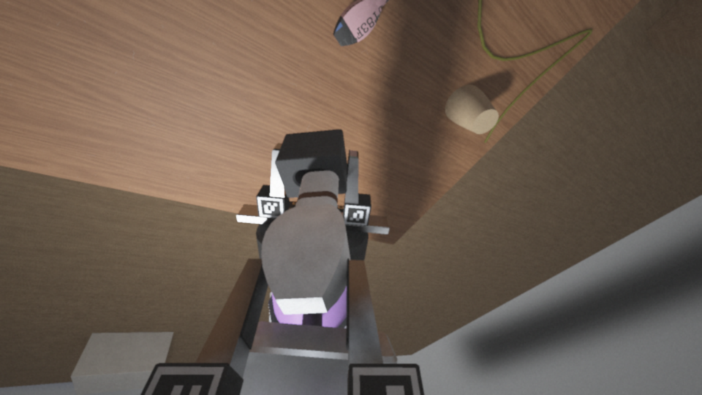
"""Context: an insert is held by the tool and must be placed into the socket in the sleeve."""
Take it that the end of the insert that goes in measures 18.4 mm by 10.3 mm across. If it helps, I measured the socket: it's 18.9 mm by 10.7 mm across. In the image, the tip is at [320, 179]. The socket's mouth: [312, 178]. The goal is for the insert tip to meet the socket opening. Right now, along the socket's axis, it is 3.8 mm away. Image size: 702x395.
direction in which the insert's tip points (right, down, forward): [0.00, -0.66, 0.75]
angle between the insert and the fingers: 0°
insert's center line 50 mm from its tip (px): [308, 264]

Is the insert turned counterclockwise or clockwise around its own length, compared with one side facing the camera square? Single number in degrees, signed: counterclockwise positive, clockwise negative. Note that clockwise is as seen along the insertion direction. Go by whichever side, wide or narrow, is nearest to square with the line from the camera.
16

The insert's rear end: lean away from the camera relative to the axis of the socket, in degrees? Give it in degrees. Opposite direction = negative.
-2

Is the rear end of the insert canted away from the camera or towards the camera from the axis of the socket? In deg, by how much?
towards, 2°
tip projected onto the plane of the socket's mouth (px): [321, 174]

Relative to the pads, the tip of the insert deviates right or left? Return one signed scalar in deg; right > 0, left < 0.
0

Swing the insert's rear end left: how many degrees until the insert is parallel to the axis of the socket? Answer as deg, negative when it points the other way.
0

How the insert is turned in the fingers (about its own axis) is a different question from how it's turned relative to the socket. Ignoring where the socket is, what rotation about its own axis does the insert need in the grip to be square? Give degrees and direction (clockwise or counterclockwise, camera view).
7° clockwise

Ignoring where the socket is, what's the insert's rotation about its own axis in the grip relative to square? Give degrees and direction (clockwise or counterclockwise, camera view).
7° counterclockwise

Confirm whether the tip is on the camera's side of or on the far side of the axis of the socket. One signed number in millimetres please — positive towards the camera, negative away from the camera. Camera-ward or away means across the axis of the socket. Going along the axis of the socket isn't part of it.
3.4

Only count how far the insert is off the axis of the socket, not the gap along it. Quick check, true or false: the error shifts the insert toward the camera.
True
